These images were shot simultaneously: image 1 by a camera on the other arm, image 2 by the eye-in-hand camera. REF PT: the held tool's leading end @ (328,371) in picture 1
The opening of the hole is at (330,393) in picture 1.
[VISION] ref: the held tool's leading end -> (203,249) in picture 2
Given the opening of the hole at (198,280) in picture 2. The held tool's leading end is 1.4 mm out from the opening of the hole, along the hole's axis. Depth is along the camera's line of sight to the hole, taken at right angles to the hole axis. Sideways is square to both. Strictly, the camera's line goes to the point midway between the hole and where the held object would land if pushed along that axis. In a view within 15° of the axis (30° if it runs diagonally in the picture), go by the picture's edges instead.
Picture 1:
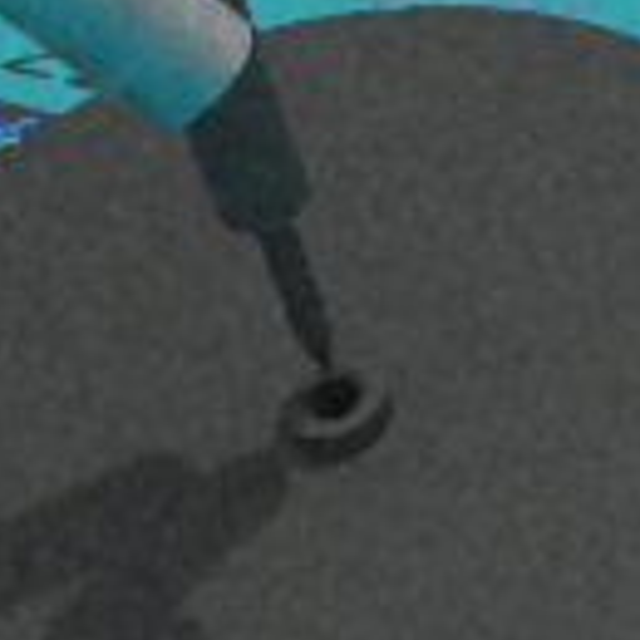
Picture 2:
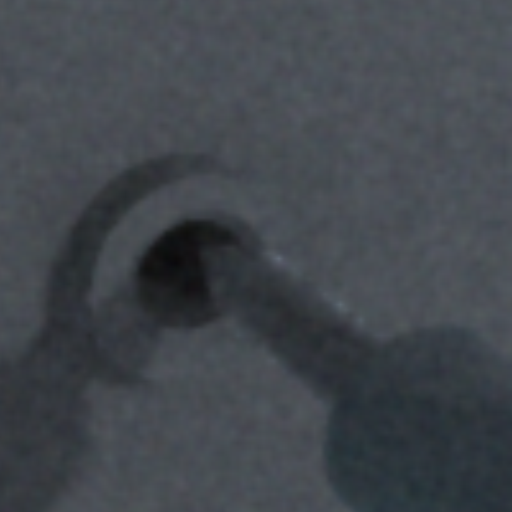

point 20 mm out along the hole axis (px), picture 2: (337,396)
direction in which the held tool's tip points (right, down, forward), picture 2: [-0.59, -0.27, 0.76]
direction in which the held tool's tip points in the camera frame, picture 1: [0.29, 0.75, 0.60]
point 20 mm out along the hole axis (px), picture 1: (288,281)
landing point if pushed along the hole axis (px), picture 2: (194,242)
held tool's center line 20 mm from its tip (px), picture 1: (285,257)
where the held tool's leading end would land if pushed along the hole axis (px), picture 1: (330,378)

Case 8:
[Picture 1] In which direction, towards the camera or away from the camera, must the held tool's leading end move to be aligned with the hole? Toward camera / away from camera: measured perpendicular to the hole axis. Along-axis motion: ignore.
towards

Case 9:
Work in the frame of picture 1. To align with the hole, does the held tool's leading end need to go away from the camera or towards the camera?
towards

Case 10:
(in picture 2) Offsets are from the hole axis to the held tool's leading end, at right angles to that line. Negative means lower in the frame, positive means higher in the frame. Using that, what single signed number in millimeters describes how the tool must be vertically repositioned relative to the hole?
-1.6 mm

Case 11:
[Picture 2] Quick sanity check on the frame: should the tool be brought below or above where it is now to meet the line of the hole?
Below
